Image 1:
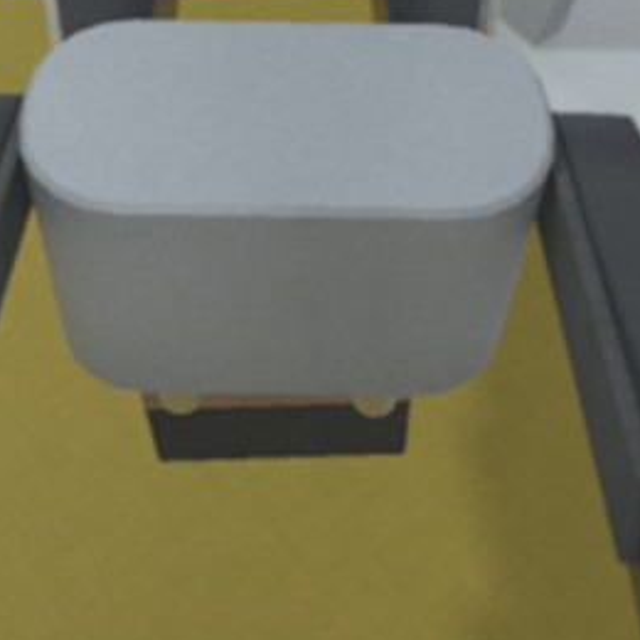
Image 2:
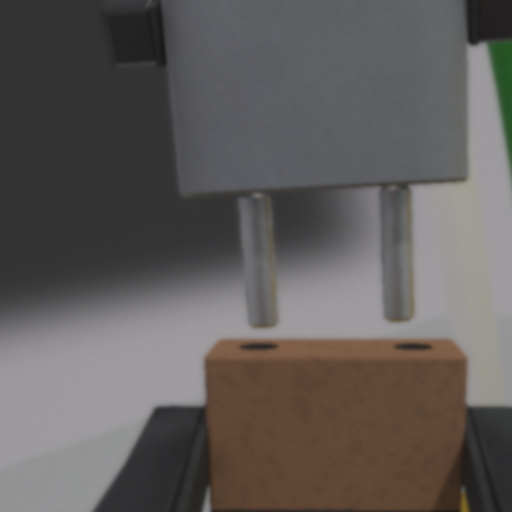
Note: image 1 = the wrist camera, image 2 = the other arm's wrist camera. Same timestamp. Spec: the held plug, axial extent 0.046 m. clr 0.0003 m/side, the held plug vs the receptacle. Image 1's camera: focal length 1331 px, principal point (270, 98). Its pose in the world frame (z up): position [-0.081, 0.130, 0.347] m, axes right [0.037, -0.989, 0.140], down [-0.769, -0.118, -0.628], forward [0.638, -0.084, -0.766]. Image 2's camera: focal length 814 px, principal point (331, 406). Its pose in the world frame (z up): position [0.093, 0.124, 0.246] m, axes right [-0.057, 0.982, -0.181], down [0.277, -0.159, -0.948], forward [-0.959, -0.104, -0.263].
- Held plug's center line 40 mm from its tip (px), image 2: (314, 12)
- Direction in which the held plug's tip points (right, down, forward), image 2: [0.05, 0.96, 0.26]
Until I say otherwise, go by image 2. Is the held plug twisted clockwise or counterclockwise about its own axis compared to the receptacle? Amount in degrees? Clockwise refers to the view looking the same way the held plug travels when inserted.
Clockwise, 2°
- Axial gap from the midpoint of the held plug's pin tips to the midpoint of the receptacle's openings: 0.7 mm
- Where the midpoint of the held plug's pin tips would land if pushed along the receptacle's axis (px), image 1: (277, 400)
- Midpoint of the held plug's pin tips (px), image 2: (331, 323)
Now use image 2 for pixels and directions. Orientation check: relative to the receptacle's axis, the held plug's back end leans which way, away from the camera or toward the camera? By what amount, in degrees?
Toward, 1°
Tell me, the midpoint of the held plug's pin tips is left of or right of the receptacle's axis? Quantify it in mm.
Left, 0.6 mm
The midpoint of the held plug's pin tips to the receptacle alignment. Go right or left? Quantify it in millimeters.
Right, 0.6 mm
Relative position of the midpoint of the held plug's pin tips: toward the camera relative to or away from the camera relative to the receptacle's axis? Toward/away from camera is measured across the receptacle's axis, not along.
Away
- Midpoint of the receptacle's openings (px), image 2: (335, 346)
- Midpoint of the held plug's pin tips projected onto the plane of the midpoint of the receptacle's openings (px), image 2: (331, 328)
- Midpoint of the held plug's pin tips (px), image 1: (277, 397)
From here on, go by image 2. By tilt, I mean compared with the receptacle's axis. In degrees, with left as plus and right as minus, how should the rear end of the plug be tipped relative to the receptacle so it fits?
-3°
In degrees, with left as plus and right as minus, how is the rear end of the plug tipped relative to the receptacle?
+3°
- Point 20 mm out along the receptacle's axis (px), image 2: (336, 178)
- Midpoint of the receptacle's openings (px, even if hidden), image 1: (269, 274)
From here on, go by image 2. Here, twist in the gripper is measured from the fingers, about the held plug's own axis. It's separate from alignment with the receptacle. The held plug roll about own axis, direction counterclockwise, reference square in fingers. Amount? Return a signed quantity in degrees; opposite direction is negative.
1
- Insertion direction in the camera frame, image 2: [0.00, 0.97, 0.25]
